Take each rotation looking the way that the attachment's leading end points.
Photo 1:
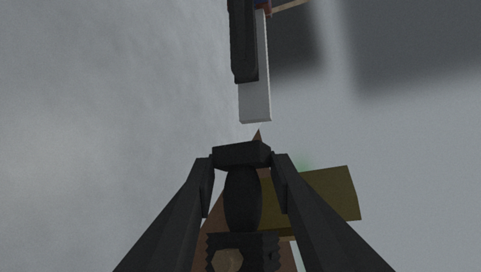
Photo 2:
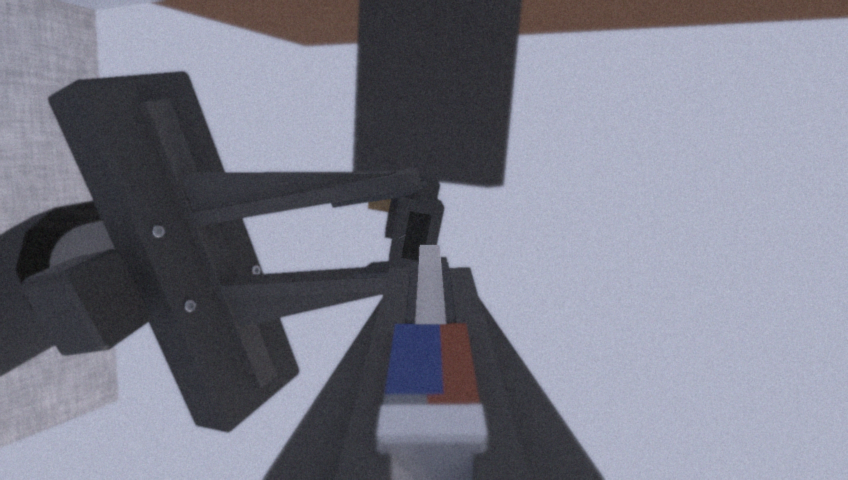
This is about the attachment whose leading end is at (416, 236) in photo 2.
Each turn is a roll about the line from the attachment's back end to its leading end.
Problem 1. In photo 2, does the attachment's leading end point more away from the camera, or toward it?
toward
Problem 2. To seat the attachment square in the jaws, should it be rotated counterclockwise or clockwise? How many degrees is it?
26 degrees clockwise
